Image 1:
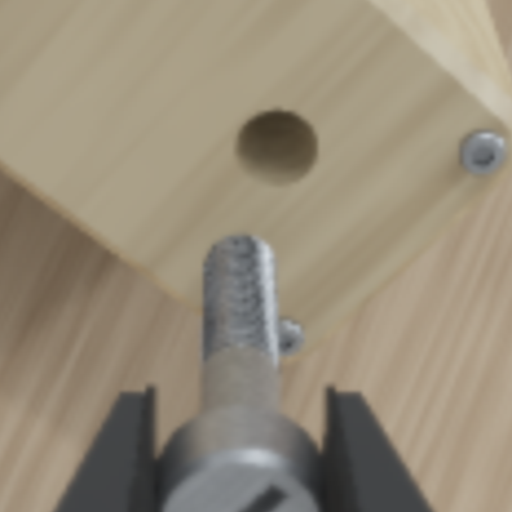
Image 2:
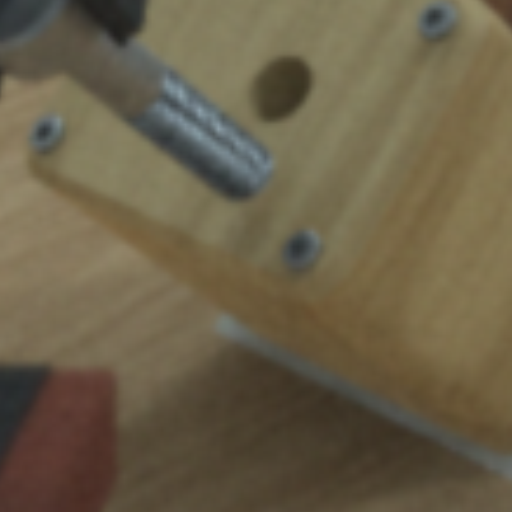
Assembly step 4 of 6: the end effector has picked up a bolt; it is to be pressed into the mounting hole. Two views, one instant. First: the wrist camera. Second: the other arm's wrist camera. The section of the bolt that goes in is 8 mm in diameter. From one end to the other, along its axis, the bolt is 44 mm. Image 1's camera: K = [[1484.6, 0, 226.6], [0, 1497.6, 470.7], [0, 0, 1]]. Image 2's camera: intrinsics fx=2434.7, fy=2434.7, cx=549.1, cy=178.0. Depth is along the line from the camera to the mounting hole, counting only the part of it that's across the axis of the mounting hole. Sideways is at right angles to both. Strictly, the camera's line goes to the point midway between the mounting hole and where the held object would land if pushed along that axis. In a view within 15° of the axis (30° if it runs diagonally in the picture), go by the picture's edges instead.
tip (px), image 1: (239, 264)
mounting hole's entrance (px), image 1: (276, 149)
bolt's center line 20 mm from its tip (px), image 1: (240, 367)
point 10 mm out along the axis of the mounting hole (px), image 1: (279, 195)
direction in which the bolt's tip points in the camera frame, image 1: [0.01, -0.62, 0.79]
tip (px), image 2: (246, 174)
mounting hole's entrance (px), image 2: (280, 88)
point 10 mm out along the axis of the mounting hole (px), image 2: (235, 49)
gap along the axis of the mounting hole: 3.1 mm
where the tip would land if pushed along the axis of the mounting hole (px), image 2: (260, 185)
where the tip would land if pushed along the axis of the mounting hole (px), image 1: (239, 249)
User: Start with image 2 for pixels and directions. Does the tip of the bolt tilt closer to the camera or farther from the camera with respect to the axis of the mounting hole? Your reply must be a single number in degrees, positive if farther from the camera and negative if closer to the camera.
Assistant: -1
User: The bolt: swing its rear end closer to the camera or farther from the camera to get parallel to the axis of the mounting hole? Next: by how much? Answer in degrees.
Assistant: 1° closer
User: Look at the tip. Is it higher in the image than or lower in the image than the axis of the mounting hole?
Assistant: lower
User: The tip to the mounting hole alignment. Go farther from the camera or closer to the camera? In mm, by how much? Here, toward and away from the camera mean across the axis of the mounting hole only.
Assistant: 7.6 mm farther
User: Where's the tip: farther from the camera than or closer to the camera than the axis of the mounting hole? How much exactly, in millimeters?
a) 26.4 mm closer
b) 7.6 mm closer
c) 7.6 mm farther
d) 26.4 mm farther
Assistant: b
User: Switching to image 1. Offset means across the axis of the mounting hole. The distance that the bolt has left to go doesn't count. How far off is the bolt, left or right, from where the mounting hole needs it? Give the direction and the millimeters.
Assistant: 4.3 mm left
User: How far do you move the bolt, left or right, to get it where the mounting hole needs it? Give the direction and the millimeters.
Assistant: 4.3 mm right
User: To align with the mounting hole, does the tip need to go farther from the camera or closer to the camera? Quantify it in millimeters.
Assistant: 12.0 mm closer
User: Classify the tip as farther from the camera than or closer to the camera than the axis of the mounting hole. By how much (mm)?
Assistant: 12.0 mm farther
